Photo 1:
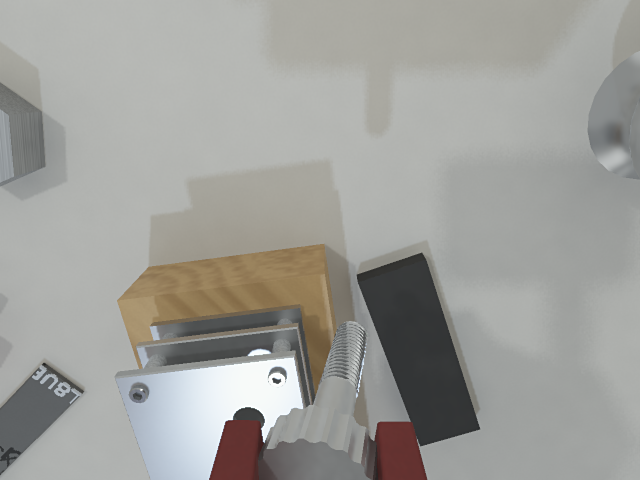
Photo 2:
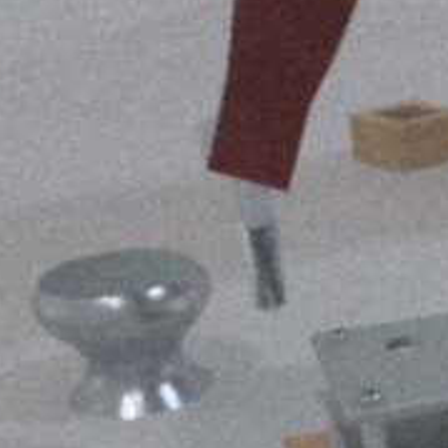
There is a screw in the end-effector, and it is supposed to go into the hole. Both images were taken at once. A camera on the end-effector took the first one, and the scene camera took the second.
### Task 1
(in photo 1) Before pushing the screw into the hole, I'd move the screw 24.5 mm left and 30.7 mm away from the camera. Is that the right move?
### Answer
No. Swing the screw's rear end 11° right, pivoting on its tip. Then make that move, and push it straight in.
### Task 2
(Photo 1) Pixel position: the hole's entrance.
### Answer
[248, 420]
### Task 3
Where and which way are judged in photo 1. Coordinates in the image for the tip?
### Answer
[351, 334]
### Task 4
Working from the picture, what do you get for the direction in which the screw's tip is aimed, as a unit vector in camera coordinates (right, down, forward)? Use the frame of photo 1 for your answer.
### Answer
[0.20, -0.34, 0.92]
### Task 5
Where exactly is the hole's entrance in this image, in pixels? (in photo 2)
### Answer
[404, 344]
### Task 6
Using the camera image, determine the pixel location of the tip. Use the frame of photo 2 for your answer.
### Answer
[270, 303]
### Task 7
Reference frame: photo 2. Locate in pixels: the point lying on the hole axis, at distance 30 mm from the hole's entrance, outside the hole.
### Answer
[389, 211]
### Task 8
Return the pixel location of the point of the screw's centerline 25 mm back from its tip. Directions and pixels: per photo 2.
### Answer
[255, 205]
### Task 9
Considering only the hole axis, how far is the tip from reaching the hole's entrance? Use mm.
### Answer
3.1 mm
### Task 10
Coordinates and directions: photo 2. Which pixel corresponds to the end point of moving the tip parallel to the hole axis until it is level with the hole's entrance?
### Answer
[272, 315]
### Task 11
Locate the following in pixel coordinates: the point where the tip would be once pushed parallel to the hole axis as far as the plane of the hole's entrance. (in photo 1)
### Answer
[351, 327]
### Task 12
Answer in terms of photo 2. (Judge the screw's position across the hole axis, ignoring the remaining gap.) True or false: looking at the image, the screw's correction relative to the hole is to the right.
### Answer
True
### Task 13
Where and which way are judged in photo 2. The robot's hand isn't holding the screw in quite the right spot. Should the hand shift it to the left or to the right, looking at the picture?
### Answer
It should shift it to the right.
